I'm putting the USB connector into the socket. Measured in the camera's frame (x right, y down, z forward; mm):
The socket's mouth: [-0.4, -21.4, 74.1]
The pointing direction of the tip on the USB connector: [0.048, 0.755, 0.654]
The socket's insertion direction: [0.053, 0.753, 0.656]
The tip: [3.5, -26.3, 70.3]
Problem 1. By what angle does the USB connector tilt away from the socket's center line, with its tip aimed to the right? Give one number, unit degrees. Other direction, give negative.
0

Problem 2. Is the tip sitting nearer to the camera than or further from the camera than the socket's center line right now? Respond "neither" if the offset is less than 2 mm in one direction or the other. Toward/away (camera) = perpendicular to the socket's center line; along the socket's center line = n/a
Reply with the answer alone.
neither

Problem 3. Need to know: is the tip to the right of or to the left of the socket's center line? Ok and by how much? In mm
Right, 4.3 mm
